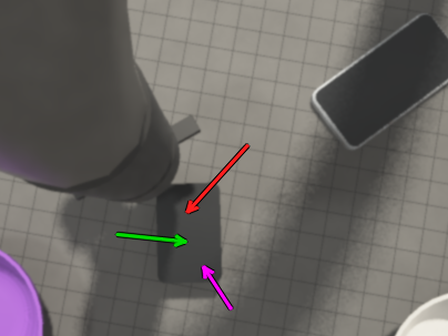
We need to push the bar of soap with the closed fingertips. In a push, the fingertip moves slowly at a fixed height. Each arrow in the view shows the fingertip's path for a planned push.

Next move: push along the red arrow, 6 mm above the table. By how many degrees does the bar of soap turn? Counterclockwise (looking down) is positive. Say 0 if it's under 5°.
18
